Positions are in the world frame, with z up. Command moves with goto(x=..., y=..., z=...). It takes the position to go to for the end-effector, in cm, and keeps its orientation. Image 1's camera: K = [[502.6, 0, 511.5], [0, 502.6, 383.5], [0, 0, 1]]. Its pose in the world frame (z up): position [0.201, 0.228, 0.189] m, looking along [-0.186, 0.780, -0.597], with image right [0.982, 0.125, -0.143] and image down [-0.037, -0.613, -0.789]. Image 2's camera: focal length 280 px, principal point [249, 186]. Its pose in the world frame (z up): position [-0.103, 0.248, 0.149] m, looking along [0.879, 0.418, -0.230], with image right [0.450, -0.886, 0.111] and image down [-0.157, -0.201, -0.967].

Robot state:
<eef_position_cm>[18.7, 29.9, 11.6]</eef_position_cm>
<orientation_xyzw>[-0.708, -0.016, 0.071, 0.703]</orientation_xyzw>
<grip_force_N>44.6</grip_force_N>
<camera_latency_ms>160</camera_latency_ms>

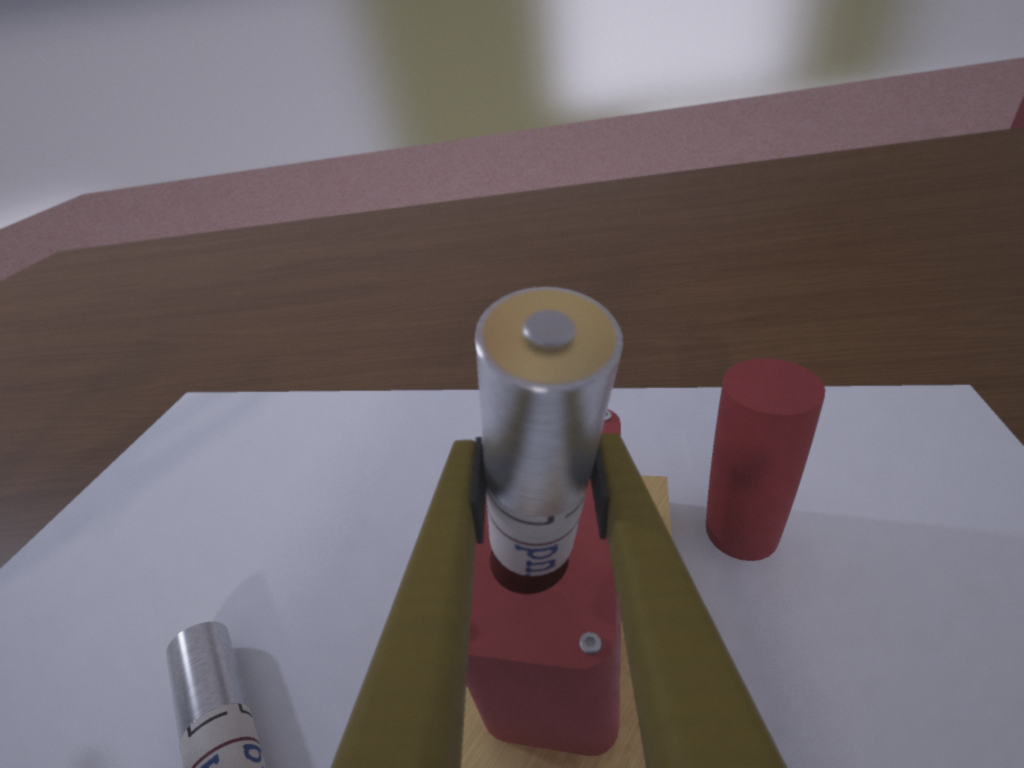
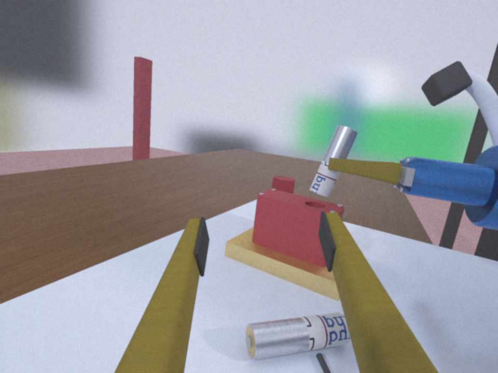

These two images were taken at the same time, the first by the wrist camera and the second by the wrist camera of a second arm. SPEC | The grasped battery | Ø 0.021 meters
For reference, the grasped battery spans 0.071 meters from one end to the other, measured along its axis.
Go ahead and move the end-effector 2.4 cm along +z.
goto(x=18.7, y=29.9, z=14.0)
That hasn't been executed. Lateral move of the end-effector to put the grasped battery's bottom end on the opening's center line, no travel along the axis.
goto(x=18.5, y=30.0, z=11.6)
